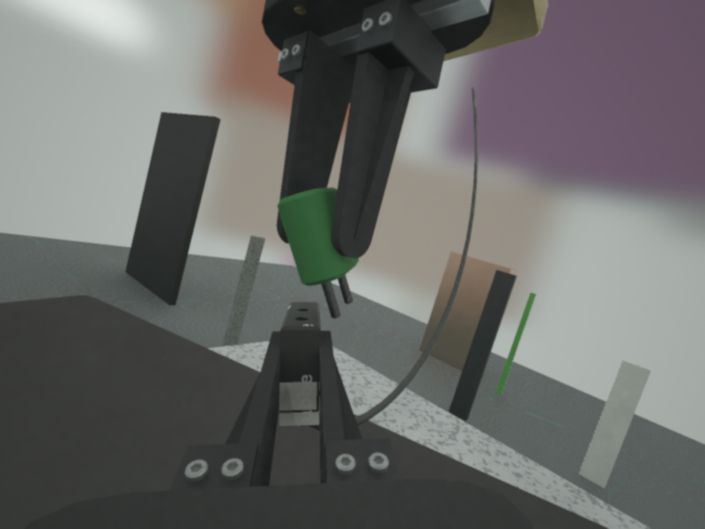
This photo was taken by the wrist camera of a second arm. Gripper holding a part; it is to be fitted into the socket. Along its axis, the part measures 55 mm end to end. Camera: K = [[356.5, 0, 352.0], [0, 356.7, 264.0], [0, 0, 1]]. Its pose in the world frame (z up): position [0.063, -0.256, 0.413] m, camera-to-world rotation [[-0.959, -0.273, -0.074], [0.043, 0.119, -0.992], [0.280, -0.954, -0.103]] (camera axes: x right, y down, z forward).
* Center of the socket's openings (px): (302, 313)
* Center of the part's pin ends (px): (343, 309)
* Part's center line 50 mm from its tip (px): (311, 203)
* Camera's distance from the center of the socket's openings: 17.0 cm
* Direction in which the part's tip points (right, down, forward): [0.28, 0.95, 0.15]
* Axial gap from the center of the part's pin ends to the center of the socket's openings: 3.0 mm
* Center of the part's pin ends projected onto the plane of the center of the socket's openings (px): (342, 315)
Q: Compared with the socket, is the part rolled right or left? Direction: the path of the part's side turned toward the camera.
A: Left
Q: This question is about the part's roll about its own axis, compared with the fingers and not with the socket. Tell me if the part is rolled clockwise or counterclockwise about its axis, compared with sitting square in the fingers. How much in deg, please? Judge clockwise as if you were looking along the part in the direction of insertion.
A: Counterclockwise, 27.4 degrees
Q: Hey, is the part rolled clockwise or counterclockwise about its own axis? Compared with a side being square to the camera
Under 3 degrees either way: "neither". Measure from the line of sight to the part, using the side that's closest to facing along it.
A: Clockwise
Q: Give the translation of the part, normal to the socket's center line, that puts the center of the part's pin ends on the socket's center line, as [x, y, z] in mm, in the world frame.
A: [18.1, -2.8, -4.8]
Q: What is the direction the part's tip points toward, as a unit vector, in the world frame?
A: [-0.53, -0.02, -0.84]
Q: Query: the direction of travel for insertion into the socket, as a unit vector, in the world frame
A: [-0.25, 0.04, -0.97]
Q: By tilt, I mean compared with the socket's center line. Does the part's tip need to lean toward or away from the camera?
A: It needs to lean toward the camera.
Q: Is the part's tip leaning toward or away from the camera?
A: It's leaning away from the camera.
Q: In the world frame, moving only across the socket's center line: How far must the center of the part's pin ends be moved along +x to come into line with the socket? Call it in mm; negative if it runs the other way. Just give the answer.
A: 18.1
